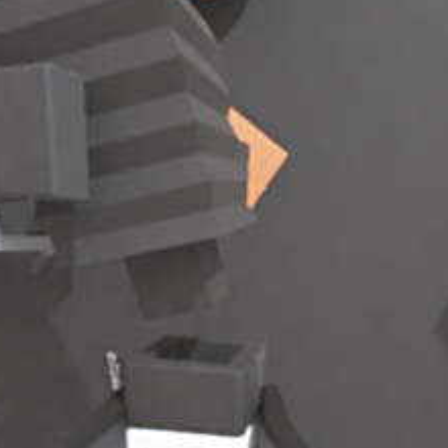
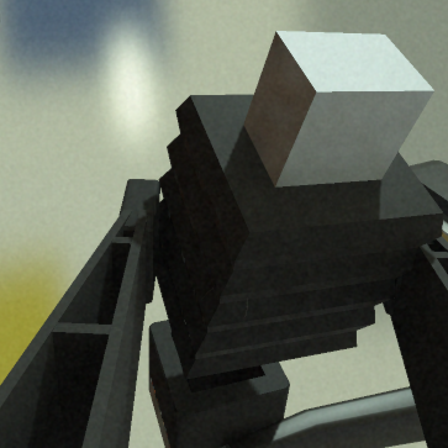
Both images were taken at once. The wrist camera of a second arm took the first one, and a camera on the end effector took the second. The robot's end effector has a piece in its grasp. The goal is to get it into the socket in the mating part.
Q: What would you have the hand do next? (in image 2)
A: Tilt the piece's rear end 11° to the left and 11° away from the viewer, pivoting on its tip. Move the piece 2.6 mm to the left and 1.2 mm away from the viewer. Then slide it straight in.
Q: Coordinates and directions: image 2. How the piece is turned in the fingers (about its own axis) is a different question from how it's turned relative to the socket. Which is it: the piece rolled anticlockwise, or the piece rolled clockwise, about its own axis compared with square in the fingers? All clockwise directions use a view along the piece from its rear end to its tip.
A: anticlockwise
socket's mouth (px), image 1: (200, 351)
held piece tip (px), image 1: (188, 305)
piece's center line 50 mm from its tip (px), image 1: (116, 52)
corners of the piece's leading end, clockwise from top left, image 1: (146, 319), (168, 303), (226, 292), (212, 307)
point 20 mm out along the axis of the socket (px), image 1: (199, 266)
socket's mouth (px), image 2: (216, 353)
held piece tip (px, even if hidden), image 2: (230, 325)
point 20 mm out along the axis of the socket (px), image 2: (222, 292)
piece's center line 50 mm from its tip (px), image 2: (301, 173)
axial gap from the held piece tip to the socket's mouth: 11.2 mm
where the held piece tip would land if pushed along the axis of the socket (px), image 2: (226, 358)
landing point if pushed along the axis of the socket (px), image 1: (189, 352)
